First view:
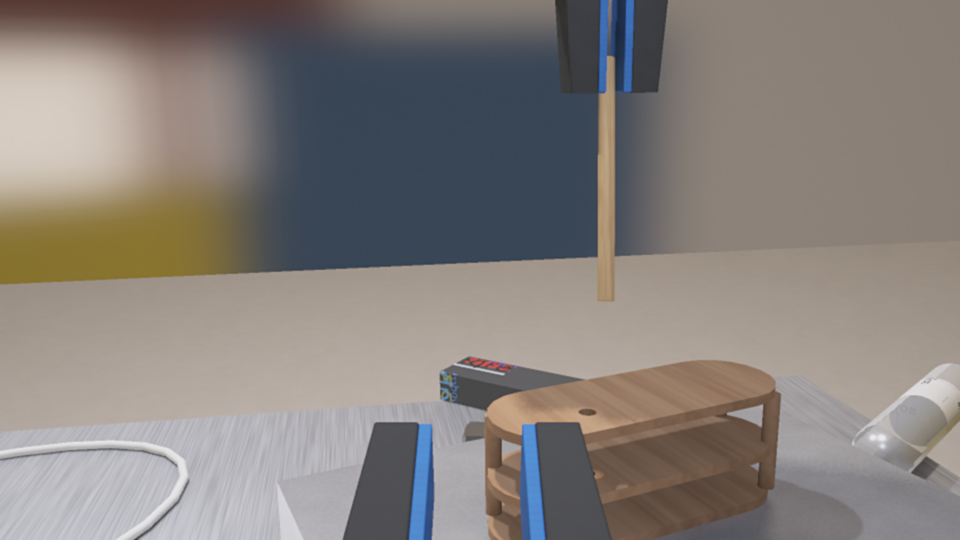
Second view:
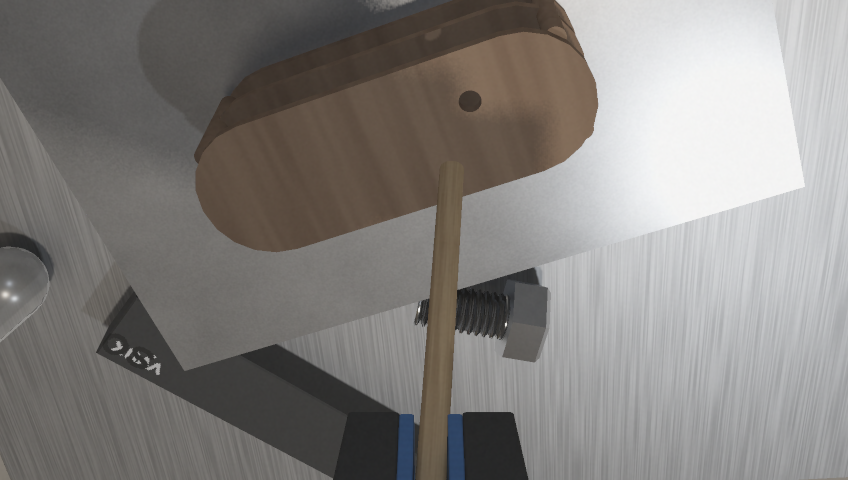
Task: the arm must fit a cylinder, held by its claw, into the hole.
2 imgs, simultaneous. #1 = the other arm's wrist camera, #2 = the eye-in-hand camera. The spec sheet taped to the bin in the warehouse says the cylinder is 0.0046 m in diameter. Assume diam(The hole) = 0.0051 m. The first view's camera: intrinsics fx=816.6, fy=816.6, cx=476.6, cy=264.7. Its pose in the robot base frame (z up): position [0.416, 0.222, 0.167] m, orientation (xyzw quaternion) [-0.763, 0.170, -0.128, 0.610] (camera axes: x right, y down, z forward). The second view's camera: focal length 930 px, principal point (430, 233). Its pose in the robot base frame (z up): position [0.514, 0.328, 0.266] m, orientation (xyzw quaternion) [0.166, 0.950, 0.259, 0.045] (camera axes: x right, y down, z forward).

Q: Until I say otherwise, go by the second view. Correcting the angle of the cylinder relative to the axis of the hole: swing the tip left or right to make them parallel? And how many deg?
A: left, 5°
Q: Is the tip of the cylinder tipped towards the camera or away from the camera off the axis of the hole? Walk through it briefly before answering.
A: Tip at (451, 169)
50 mm back along its center line: (436, 402)
If it were straight, that would be at (458, 325)
The difference has a component of 88.8 px away from the camera
At about 5.27 px/mm, that's 88.8 / 5.27 = 16.9 mm
Its rear end leans asin(16.9 / 50) = 20° that way, so its tip points towards the camera
=> towards
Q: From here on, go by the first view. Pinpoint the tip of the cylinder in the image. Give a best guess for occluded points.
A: (606, 300)
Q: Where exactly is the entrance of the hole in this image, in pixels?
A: (587, 412)
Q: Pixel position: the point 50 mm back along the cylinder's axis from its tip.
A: (606, 123)
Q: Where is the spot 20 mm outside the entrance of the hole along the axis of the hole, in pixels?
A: (588, 344)
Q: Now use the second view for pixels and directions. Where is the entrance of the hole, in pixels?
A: (470, 101)
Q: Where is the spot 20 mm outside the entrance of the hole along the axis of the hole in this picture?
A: (473, 139)
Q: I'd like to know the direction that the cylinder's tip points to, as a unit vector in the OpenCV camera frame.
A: [0.06, -0.77, 0.63]
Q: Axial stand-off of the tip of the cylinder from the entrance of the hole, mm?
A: 32.2 mm
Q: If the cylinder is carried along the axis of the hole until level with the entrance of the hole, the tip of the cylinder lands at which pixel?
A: (448, 103)
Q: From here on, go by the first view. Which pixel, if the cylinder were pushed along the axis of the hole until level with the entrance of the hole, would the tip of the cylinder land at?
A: (603, 410)
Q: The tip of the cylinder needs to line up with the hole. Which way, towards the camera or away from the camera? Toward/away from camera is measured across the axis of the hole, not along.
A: towards
